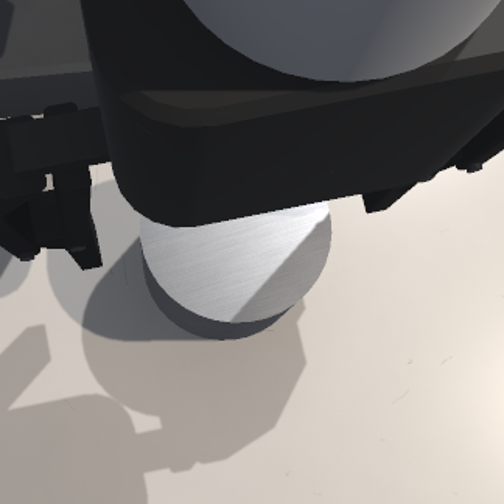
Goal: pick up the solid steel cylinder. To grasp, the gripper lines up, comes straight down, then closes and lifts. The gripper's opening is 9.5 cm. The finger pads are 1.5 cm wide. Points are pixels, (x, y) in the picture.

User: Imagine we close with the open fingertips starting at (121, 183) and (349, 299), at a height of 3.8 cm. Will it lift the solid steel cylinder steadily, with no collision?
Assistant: Yes.
